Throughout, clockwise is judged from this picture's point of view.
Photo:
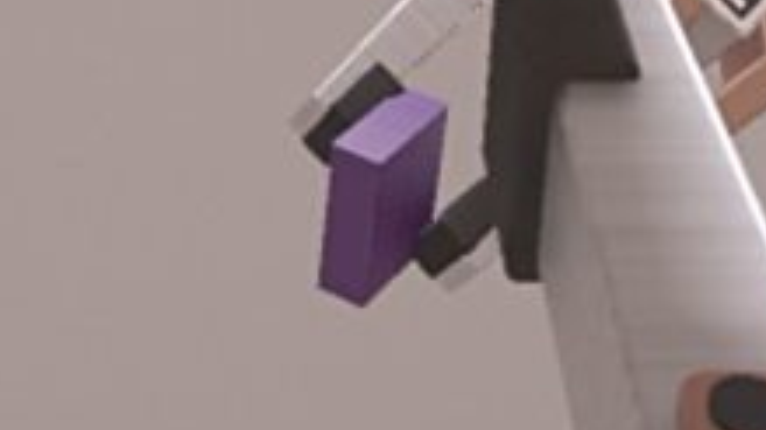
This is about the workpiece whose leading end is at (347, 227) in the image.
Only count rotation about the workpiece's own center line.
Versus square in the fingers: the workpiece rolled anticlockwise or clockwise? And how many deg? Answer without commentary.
anticlockwise, 32°
